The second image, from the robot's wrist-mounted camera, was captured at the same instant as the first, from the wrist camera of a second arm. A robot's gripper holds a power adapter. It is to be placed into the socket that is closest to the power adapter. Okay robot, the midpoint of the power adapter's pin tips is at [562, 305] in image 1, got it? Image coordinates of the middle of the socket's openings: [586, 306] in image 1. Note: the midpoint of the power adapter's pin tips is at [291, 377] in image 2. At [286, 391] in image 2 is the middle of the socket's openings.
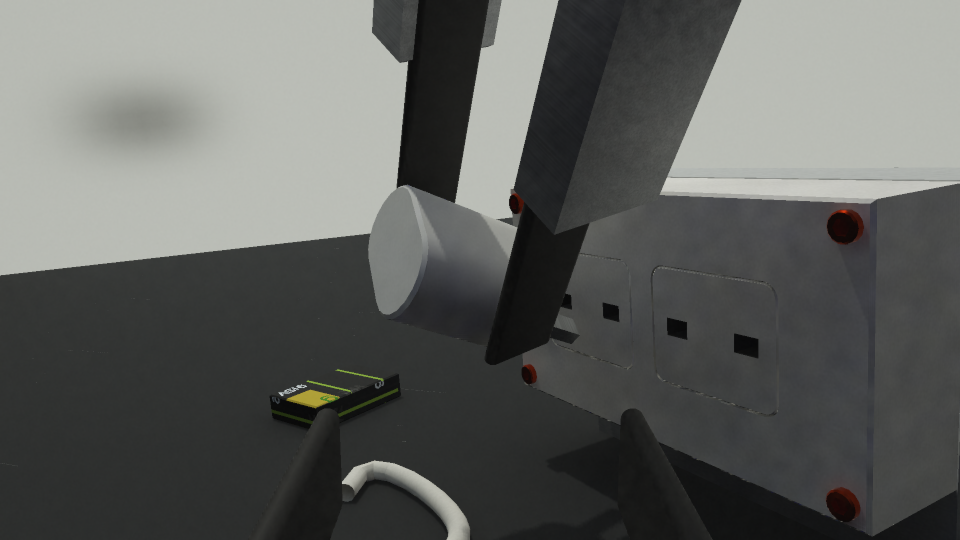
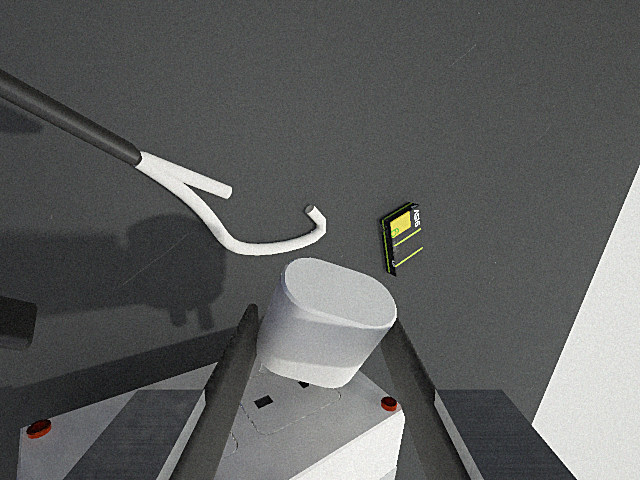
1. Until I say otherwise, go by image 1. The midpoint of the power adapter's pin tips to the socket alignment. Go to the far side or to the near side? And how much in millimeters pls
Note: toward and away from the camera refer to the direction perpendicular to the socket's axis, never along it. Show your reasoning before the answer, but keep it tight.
Image 1: tip at [562, 305], socket at [586, 306]
Image 2: tip at [291, 377], socket at [286, 391]
Let g be the gap along the axis, d the offset away from image 1's camera, and s the offset downward in image 1
s ≈ -2.0 mm
In image 1 it looks 7.0 mm out along the axis: 0.8 g + 0.6 d = 7.0
In image 2 it looks 2.0 mm across the axis (right is positive): 0.63 d - 0.78 s = 2.0
Solving: g = 8.2 mm, d = 0.7 mm
Final answer: near side, 0.7 mm
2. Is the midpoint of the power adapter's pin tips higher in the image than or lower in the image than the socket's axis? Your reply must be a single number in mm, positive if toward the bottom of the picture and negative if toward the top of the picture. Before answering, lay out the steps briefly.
Tip at [562, 305], socket at [586, 306]
Gap along the axis ≈ 8.1 mm
Pushed straight in, it lands at [583, 300]
Its miss has a component of 6.7 px toward the top of the picture
Scale that way ≈ 3.33 px/mm
Offset = 6.7 / 3.33 = 2.0 mm
Final answer: -2.0
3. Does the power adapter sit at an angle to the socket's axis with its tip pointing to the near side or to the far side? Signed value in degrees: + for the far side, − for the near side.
7
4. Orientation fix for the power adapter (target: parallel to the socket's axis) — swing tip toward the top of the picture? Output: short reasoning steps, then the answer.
Tip at [562, 305]
50 mm back along its center line: [417, 256]
If it were straight, that would be at [409, 339]
The difference has a component of 78.5 px toward the top of the picture
At about 3.8 px/mm, that's 78.5 / 3.8 = 20.7 mm
Its rear end leans asin(20.7 / 50) = 24° that way, so its tip points toward the bottom of the picture
Final answer: yes
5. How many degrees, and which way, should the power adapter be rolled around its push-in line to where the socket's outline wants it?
37° counterclockwise.
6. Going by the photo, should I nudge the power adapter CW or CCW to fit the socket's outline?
Nudge it 37° CCW.
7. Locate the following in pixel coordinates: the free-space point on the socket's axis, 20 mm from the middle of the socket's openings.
[531, 319]
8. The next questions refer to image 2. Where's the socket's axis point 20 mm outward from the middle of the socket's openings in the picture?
[288, 352]
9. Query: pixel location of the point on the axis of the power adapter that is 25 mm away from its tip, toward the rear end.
[310, 344]
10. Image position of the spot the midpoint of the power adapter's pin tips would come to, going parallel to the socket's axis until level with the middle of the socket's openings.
[290, 393]
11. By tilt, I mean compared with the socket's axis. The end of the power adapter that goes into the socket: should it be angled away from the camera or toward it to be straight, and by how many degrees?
Toward the camera, 21°
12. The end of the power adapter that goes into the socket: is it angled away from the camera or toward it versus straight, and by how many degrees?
Away from the camera, 21°
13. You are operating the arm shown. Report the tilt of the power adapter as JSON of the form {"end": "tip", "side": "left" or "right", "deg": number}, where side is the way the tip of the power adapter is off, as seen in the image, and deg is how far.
{"end": "tip", "side": "left", "deg": 14}
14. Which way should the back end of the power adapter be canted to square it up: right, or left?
It should be canted left.
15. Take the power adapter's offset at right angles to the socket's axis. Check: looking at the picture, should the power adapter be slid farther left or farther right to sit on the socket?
Farther left
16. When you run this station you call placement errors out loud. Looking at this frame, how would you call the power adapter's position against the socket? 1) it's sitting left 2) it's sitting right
2
